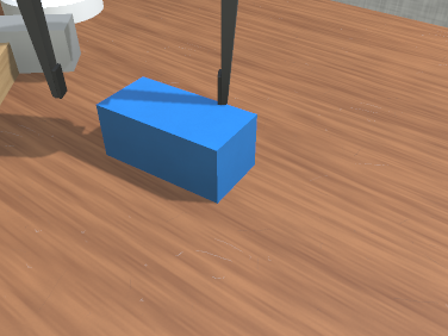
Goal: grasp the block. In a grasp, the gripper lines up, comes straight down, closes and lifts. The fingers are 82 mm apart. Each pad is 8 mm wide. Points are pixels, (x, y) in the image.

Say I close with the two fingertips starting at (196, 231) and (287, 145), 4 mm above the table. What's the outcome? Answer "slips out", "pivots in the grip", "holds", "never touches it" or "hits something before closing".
never touches it
